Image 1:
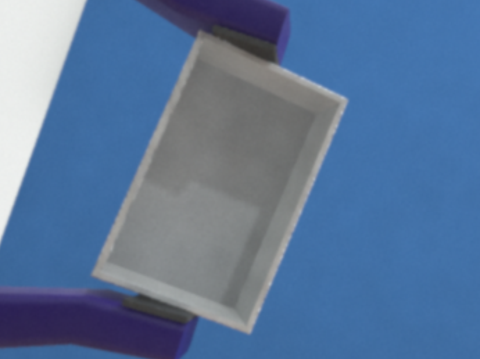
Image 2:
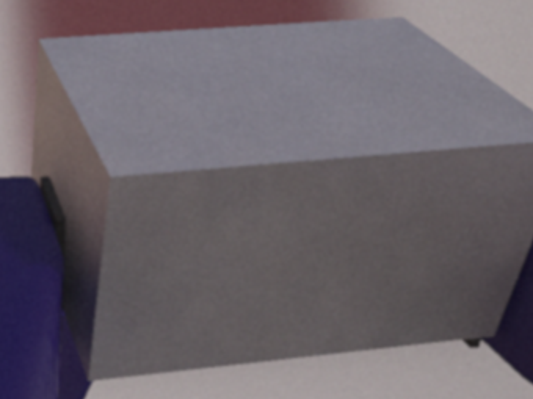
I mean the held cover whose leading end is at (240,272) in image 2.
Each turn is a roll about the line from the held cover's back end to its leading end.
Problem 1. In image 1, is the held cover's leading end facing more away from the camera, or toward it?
toward
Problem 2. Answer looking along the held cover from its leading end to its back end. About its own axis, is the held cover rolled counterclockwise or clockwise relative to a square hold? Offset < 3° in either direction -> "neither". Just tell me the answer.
clockwise
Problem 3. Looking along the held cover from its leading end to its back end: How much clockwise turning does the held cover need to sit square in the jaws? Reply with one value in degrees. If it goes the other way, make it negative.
-5
